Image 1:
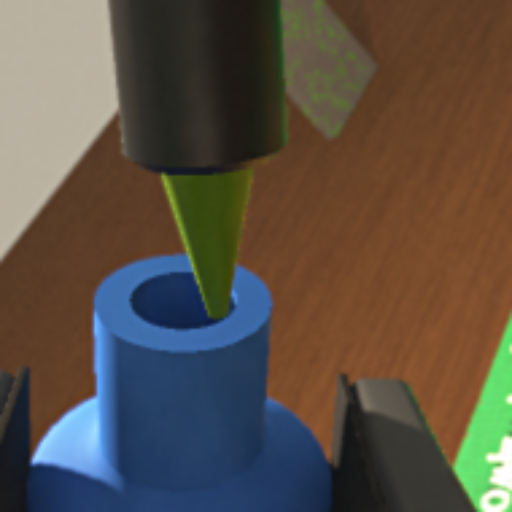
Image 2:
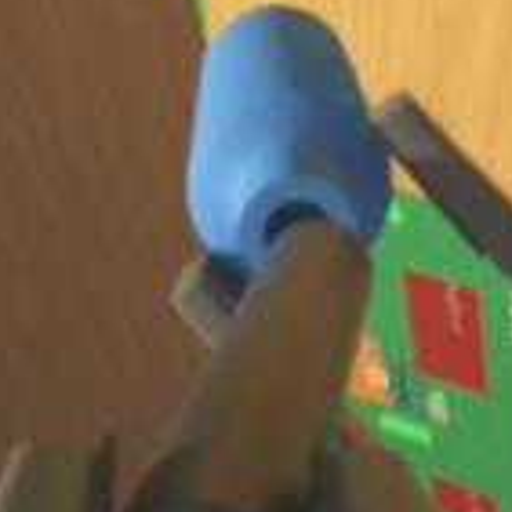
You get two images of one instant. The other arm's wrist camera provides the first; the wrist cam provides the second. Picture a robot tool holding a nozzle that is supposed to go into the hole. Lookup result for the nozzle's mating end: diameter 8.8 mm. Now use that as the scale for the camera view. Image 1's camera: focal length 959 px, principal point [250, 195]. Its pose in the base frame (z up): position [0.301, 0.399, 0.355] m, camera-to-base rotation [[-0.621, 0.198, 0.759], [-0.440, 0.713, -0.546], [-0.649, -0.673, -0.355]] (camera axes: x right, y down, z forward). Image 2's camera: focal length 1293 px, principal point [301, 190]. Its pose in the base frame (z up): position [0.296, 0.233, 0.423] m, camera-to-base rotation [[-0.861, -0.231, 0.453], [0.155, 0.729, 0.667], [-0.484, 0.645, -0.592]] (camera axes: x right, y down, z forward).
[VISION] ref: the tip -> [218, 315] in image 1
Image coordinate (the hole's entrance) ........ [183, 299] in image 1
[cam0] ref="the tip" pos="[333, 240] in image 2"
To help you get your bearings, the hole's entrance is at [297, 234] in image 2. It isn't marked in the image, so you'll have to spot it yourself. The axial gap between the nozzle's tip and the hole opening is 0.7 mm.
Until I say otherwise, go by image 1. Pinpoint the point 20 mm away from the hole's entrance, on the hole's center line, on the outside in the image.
[185, 104]
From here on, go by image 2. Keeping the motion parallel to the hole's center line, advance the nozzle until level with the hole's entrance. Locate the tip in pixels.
[332, 238]
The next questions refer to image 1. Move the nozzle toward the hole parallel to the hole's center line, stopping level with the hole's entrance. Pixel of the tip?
[218, 321]
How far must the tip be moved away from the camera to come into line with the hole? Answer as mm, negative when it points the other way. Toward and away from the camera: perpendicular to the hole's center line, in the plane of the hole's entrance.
3.7
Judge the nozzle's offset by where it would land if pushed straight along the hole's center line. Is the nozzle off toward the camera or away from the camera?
toward the camera
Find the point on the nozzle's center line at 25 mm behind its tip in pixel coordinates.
[198, 45]
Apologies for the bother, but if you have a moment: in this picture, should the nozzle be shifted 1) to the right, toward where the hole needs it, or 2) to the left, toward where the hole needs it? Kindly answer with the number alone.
2
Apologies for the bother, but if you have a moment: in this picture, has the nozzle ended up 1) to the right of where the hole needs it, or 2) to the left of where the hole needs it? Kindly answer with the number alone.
1
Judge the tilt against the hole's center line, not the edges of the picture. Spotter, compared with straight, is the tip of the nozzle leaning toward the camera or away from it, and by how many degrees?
Toward the camera, 9.4°
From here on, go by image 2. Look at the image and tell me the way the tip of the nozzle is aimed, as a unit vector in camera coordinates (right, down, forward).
[0.13, -0.23, 0.96]
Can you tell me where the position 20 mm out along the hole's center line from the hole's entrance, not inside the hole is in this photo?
[304, 286]
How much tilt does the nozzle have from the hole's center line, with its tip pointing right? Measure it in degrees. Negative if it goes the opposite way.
9.5
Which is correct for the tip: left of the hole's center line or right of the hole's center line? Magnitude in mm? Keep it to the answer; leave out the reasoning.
Right, 4.8 mm
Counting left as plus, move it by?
4.8 mm
